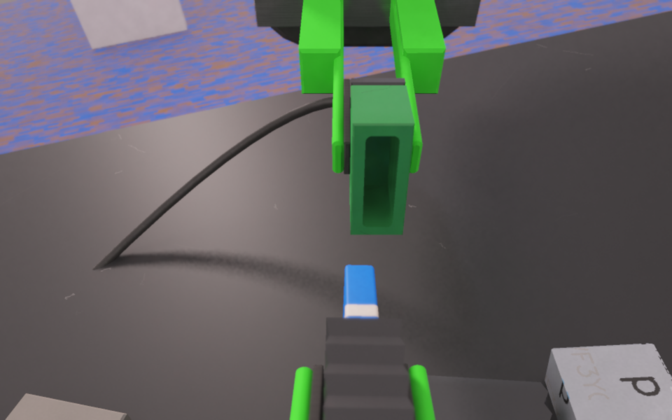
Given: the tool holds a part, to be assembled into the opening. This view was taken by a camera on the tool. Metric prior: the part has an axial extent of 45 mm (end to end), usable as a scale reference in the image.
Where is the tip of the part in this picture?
(356, 309)

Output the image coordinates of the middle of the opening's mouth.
(379, 184)

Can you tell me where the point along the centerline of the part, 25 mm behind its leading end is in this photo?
(360, 410)

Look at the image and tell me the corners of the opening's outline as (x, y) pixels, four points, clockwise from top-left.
(365, 135), (400, 136), (392, 227), (362, 227)

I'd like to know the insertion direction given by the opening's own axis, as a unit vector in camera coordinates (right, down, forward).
[0.01, -0.64, 0.77]

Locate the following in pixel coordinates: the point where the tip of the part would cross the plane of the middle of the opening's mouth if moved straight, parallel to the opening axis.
(354, 220)

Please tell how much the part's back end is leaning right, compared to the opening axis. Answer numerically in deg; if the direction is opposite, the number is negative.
0.6

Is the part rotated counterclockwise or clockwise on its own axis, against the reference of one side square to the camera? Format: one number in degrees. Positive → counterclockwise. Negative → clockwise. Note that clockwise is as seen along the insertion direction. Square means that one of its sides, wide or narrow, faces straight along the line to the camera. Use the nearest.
-4.1

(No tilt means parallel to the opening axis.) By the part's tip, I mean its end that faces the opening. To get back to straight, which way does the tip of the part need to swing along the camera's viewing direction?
Toward the camera

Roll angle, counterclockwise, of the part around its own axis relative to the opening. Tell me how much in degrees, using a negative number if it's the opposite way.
-1.4

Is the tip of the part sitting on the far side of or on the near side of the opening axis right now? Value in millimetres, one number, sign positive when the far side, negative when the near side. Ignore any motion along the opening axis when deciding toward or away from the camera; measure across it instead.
11.0

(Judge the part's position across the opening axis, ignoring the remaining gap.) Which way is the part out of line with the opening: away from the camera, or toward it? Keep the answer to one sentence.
It is out of line away from the camera.

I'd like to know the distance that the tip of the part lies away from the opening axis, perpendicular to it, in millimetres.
13.1 mm
